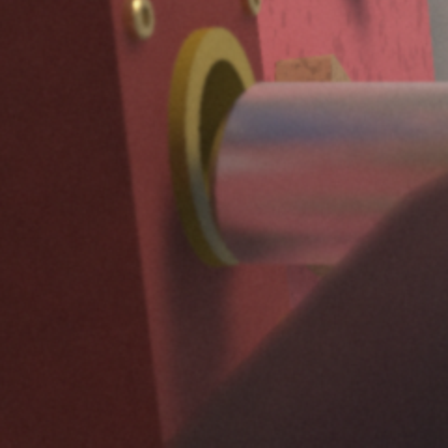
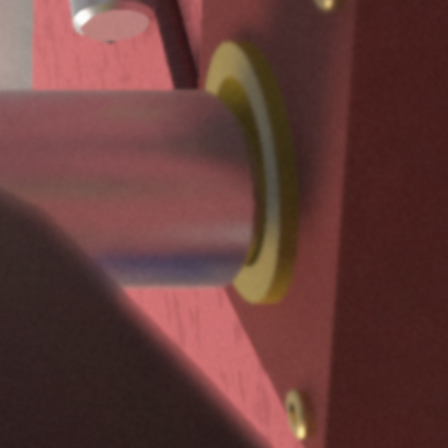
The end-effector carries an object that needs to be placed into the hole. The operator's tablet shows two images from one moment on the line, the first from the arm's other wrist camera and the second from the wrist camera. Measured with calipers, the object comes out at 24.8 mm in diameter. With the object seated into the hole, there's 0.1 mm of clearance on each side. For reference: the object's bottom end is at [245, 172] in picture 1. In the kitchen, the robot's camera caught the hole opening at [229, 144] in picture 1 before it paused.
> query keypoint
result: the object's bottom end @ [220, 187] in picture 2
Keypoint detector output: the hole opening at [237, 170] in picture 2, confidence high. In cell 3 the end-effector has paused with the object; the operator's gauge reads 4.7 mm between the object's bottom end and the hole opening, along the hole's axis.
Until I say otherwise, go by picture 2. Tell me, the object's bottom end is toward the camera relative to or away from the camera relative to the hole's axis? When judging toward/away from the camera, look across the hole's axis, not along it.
toward

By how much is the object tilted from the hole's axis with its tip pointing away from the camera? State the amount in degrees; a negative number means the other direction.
+11

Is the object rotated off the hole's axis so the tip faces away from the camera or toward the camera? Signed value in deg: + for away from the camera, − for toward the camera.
+11
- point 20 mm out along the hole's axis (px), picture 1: [372, 126]
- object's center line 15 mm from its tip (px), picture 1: [354, 172]
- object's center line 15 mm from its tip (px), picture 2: [102, 187]
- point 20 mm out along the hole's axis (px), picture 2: [80, 172]
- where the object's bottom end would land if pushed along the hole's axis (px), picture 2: [261, 187]
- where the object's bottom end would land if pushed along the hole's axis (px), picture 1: [209, 176]
